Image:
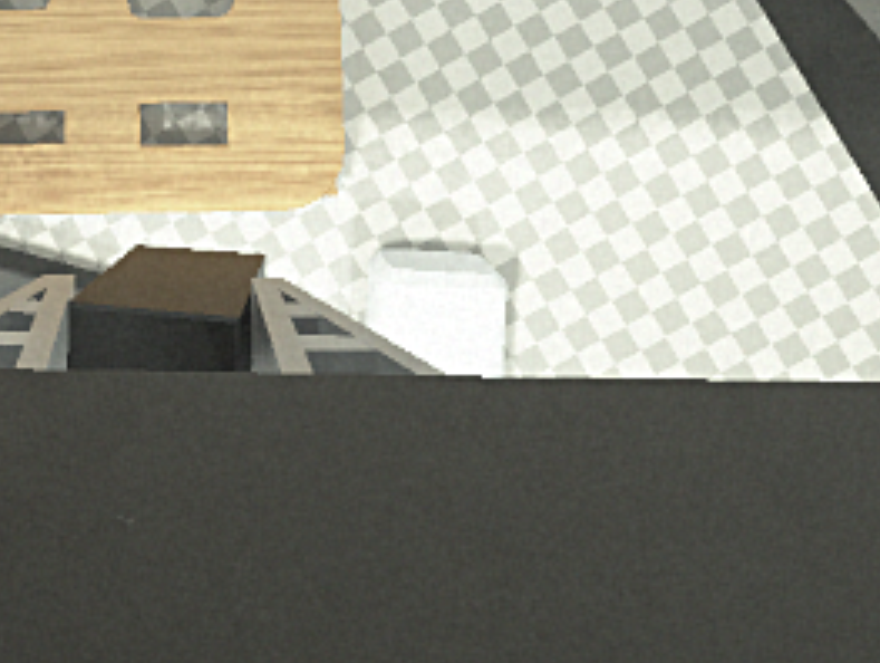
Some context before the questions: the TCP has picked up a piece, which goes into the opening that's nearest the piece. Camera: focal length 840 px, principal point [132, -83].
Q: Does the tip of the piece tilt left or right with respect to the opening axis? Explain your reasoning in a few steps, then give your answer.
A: Tip at [200, 279]
30 mm back along its center line: [163, 334]
If it were straight, that would be at [211, 379]
The difference has a component of 47.6 px left
At about 7.76 px/mm, that's 47.6 / 7.76 = 6.1 mm
Its rear end leans asin(6.1 / 30) = 12° that way, so its tip points right
Answer: Right
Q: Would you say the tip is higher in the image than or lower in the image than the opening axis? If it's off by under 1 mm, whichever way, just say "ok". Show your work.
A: Tip at [200, 279], opening at [183, 125]
Gap along the axis ≈ 88.9 mm
Pushed straight in, it lands at [184, 138]
Its miss has a component of 13.2 px down in the image
Scale that way ≈ 3.71 px/mm
Offset = 13.2 / 3.71 = 3.6 mm
Answer: Lower
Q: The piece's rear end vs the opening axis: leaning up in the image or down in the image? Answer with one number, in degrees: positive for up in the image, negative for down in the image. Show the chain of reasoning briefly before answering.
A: Tip at [200, 279]
30 mm back along its center line: [163, 334]
If it were straight, that would be at [211, 379]
The difference has a component of 40.5 px up in the image
At about 7.76 px/mm, that's 40.5 / 7.76 = 5.2 mm
Its rear end leans asin(5.2 / 30) = 10° that way, so its tip points down in the image
Answer: 10
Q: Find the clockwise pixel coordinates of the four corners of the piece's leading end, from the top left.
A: [140, 247], [262, 256], [263, 313], [139, 301]
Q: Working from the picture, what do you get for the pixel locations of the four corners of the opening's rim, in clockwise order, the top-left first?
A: [139, 103], [227, 102], [228, 146], [140, 147]
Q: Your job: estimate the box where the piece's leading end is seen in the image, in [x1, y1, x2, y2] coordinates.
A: [139, 247, 263, 313]
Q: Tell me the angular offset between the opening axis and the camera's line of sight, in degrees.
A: 14°
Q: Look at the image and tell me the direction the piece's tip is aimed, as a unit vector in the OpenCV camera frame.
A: [0.24, 0.18, 0.96]
